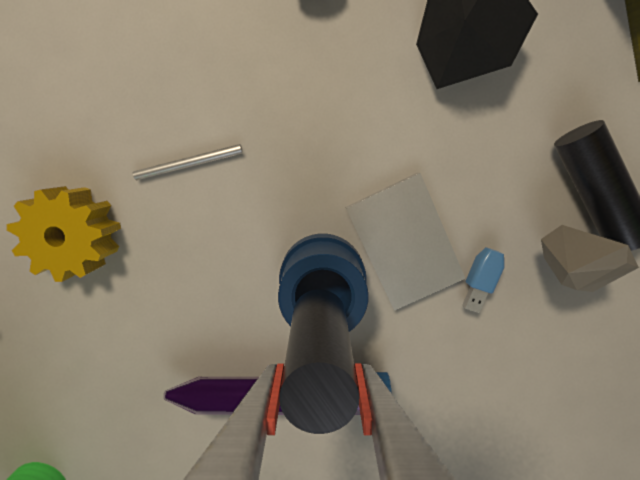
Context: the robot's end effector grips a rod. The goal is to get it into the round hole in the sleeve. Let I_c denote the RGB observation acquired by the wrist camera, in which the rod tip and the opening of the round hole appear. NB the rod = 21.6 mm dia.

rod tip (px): (319, 314)
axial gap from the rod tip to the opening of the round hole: 14.5 mm
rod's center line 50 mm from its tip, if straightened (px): (319, 378)
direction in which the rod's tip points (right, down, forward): [0.00, -0.22, 0.98]
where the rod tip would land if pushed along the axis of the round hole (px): (319, 302)
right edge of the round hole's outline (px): (351, 297)

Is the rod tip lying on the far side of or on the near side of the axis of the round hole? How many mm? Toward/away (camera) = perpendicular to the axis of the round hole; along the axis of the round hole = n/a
far side, 1.8 mm

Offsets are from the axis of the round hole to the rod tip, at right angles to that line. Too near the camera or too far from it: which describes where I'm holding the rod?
Too far from it.

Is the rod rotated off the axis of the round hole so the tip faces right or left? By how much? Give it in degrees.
0°

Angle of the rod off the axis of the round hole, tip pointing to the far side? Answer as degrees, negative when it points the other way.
0
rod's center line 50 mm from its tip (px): (319, 378)
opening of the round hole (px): (323, 298)
